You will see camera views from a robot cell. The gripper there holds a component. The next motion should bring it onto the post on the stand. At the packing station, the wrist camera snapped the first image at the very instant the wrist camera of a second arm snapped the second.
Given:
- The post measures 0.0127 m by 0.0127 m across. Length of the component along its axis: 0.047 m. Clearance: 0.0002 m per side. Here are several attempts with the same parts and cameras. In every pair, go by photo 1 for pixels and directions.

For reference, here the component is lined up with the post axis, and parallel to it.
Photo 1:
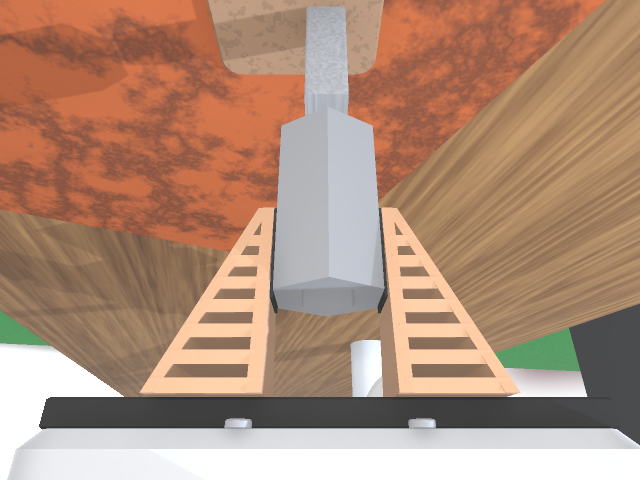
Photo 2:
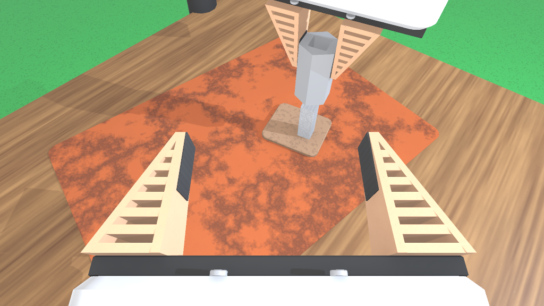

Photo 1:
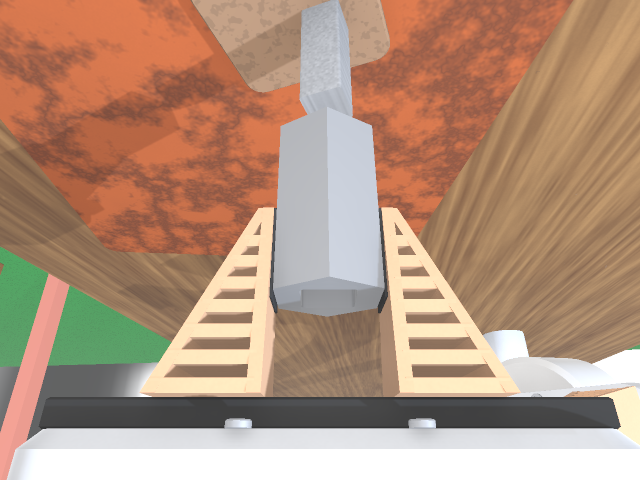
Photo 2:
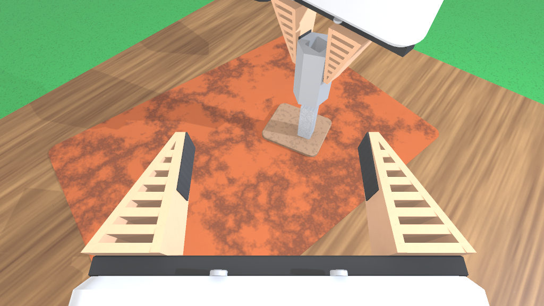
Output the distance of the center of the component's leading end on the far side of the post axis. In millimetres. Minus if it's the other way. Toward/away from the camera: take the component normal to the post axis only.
1.6

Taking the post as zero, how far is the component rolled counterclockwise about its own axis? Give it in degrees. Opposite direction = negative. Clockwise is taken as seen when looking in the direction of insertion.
-20

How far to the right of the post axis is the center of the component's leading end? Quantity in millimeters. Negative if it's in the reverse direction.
-0.4

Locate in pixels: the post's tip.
(326,107)

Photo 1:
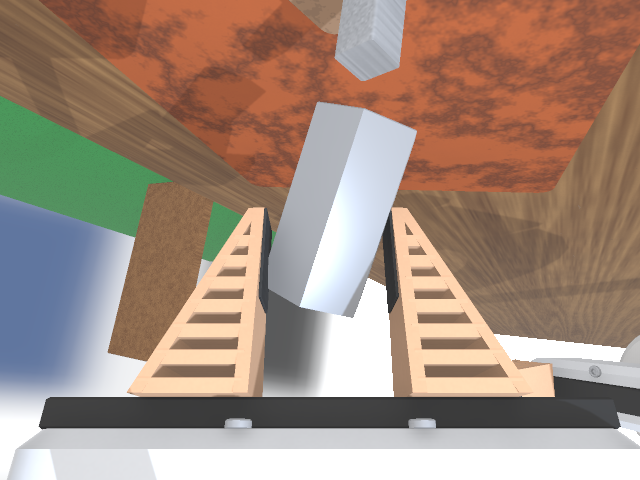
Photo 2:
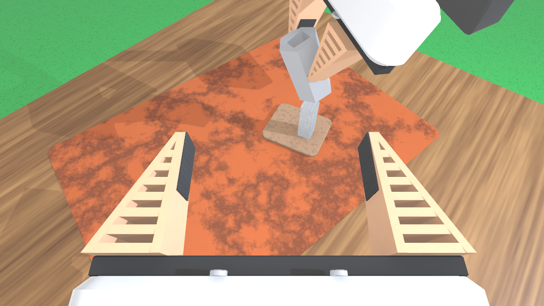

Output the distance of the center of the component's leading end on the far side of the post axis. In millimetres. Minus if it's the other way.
-0.9

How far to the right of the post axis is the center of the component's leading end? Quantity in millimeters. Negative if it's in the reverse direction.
2.3

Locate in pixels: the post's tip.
(366,62)

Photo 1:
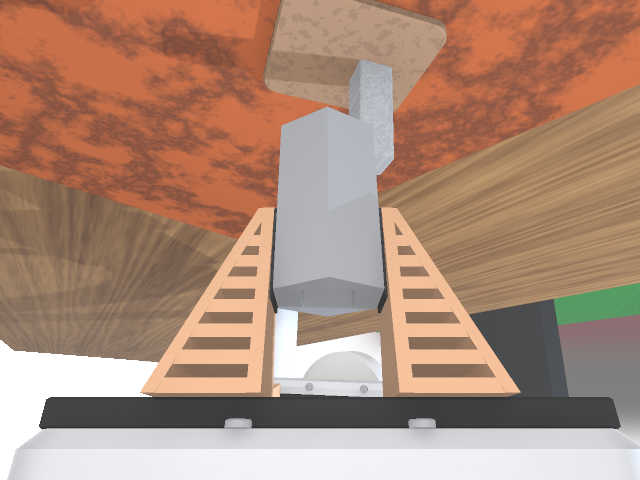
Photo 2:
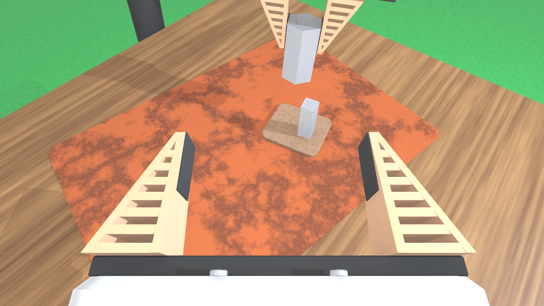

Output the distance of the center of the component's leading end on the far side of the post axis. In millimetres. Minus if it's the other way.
-25.5

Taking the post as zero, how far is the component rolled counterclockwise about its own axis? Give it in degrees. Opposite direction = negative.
16

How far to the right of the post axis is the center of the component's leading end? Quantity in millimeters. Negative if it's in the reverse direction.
-13.7

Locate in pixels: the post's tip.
(370,163)
